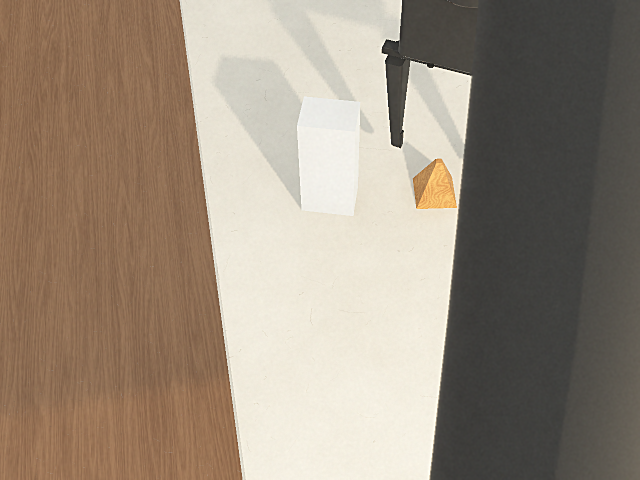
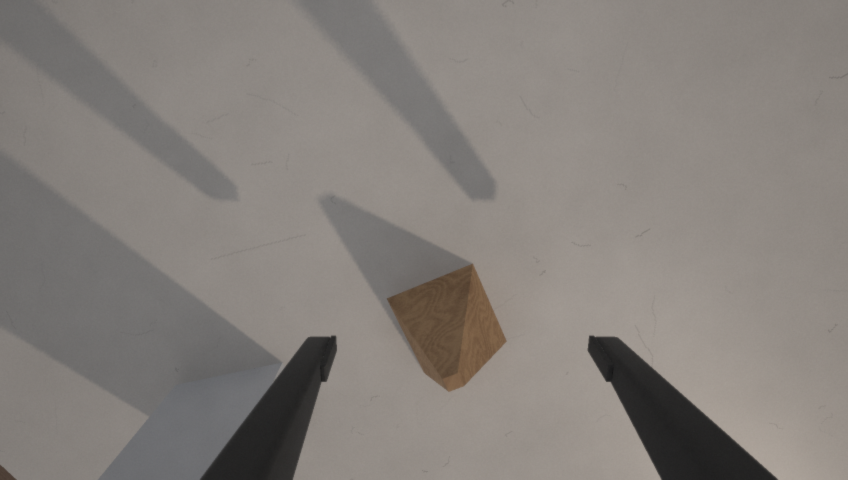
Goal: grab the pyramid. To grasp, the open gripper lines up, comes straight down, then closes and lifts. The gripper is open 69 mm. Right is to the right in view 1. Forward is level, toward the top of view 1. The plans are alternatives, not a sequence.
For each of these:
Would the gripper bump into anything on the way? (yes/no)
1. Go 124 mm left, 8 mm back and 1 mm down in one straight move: yes
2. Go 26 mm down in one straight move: no
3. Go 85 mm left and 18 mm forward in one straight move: yes
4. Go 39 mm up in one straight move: no
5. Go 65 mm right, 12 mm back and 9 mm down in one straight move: no
